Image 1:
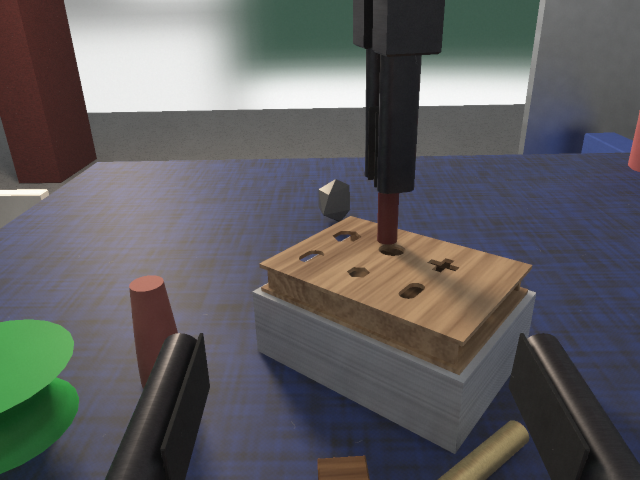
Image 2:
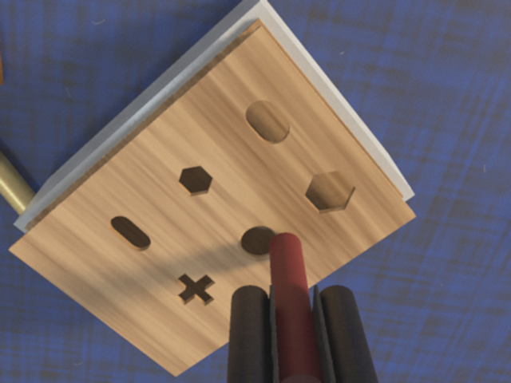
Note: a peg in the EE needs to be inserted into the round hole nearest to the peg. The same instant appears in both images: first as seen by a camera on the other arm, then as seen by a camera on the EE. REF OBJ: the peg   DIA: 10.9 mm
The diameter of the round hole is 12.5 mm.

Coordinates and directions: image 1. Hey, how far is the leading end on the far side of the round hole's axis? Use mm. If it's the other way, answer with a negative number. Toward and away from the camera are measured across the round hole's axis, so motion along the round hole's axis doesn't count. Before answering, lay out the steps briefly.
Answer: Image 1: leading end at (387, 240), round hole at (392, 249)
Image 2: leading end at (285, 246), round hole at (259, 243)
Let g be the gap along the axis, d the offset away from image 1's camera, and s the offset to the right in image 1
s ≈ -2.8 mm
In image 1 it looks 5.1 mm out along the axis: 0.9 g + 0.43 d = 5.1
In image 2 it looks 8.7 mm across the axis (right is positive): 0.93 d - 0.37 s = 8.7
Solving: g = 1.7 mm, d = 8.2 mm
Answer: 8.2

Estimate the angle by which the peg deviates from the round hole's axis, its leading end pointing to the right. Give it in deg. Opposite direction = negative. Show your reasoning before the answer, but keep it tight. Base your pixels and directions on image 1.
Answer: Leading end at (387, 240)
20 mm back along its center line: (388, 206)
If it were straight, that would be at (388, 205)
The difference has a component of 0.1 px to the left
At about 1.91 px/mm, that's 0.1 / 1.91 = 0.1 mm
Its rear end leans asin(0.1 / 20) = 0° that way
Answer: 0
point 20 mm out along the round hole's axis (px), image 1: (393, 214)
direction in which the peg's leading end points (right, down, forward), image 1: [0.03, 0.90, 0.44]
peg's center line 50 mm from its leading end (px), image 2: (296, 358)
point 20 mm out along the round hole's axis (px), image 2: (261, 280)
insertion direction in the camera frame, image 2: [-0.02, -0.46, 0.89]
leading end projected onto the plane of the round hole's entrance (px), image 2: (284, 243)
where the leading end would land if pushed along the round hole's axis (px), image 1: (387, 243)

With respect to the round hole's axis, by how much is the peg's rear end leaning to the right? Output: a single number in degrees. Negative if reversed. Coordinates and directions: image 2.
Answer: -1
